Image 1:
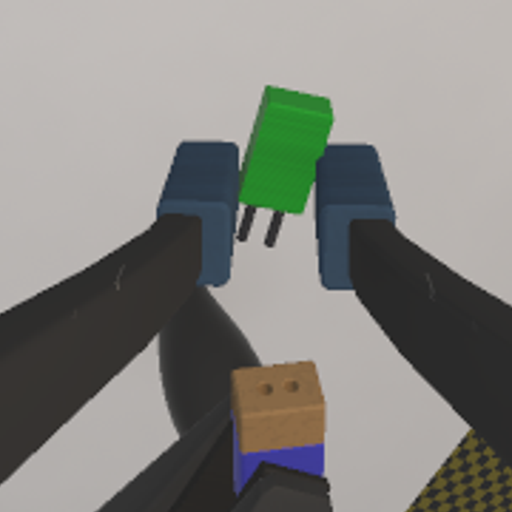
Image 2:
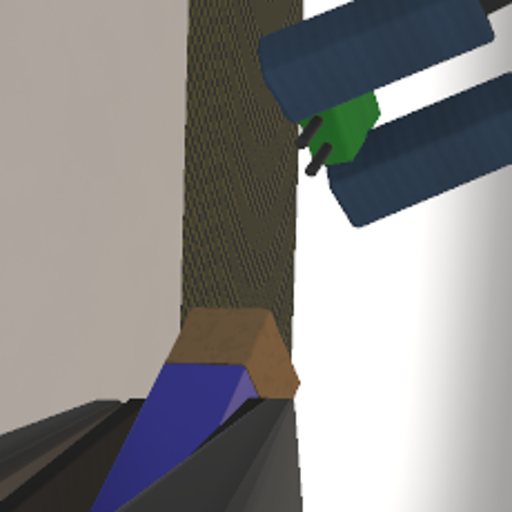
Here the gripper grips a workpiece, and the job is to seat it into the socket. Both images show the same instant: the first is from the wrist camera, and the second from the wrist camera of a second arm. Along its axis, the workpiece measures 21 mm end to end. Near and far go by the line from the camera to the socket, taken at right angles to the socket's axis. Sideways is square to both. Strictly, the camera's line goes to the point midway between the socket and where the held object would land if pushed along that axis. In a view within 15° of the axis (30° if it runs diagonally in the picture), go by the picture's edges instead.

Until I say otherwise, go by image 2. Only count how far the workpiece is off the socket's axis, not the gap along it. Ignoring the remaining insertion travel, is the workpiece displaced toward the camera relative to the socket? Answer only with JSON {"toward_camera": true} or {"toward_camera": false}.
{"toward_camera": true}
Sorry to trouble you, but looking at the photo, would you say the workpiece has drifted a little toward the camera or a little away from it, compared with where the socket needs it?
toward
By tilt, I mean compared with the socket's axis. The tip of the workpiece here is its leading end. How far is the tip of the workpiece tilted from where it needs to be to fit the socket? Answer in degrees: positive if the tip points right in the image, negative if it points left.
-4.4°
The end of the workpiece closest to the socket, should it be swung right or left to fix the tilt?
It should be swung right.
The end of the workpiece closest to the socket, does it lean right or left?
It leans left.
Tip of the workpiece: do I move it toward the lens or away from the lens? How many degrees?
Away from the lens, 16.2°
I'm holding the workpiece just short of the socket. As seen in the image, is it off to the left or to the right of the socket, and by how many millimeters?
To the left, 2.6 mm
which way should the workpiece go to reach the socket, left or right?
right
